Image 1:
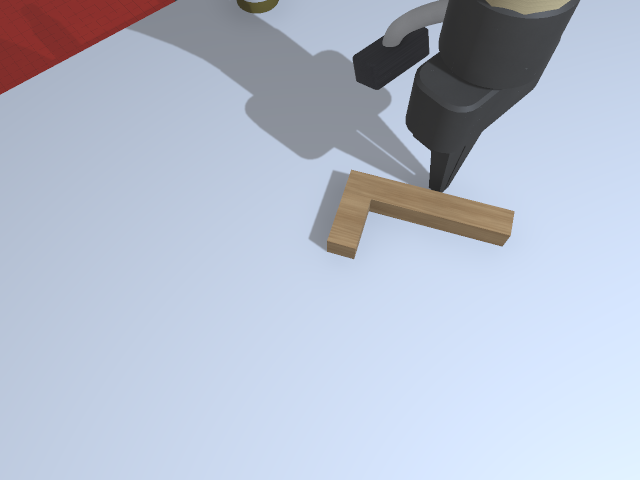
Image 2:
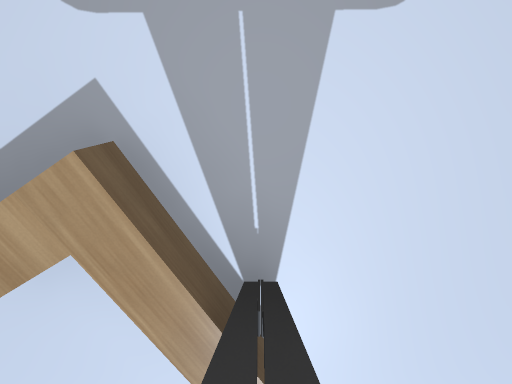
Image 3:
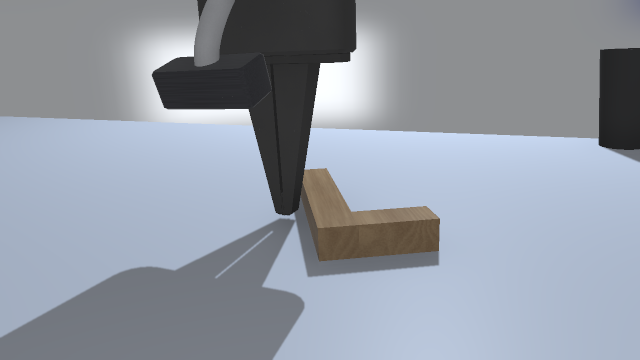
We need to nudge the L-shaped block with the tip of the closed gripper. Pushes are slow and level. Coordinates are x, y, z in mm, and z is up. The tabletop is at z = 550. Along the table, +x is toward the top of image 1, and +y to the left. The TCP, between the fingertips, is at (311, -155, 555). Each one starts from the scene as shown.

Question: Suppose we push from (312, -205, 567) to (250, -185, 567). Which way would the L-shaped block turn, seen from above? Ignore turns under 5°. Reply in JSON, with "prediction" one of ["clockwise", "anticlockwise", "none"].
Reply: {"prediction": "clockwise"}

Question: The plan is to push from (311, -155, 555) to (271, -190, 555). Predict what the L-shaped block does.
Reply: It slides, and turns clockwise by about 10° (seen from above).

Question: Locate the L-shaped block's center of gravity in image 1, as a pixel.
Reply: (406, 212)

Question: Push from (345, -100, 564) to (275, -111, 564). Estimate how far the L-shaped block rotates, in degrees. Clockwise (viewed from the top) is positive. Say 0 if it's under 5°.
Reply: -23

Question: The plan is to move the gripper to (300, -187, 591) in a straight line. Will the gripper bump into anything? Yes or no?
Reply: No

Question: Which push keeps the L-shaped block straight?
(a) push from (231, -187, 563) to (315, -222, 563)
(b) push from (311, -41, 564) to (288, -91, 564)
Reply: (b)

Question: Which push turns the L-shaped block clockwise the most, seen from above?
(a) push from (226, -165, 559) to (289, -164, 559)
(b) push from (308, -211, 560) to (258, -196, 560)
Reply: (b)

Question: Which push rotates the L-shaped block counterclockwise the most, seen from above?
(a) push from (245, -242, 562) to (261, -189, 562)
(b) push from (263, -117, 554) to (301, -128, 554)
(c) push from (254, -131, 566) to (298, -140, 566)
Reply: (c)

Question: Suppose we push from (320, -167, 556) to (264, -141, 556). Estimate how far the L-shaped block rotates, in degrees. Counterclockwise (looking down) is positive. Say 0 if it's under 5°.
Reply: -28

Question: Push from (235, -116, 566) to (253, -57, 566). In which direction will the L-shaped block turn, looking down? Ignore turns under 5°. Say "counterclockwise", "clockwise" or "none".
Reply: clockwise
